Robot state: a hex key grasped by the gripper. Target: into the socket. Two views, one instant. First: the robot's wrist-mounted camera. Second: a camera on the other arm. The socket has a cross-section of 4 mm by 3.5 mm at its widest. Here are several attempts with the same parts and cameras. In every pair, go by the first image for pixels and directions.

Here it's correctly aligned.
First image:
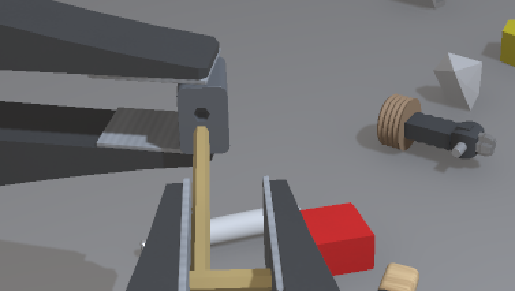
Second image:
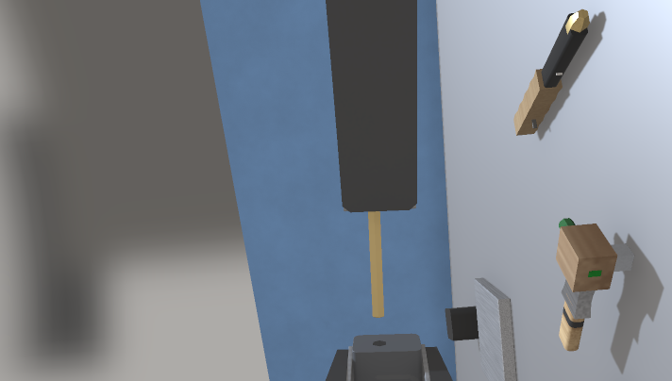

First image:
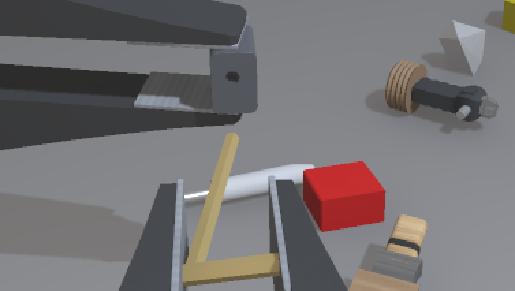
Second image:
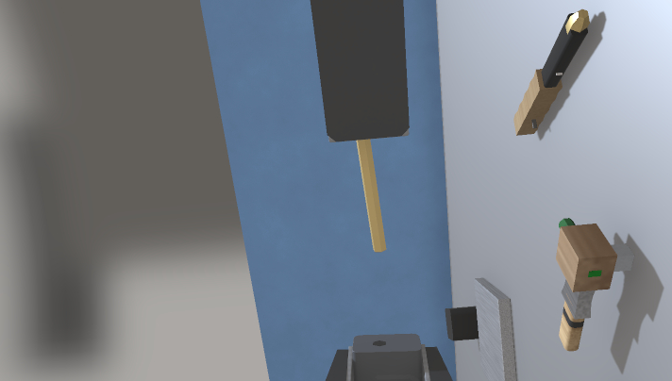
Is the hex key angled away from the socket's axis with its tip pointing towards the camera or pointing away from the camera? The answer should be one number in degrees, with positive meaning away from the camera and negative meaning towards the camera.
6
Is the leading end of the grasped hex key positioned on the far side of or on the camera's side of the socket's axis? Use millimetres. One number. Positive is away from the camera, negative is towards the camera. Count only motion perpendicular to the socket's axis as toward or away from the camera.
1.1
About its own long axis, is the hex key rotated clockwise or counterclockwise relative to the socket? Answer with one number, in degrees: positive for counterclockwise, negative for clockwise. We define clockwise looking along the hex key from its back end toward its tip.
14
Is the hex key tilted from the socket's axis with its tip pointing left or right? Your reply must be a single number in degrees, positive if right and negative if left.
10
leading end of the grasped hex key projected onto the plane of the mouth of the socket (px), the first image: [228, 81]
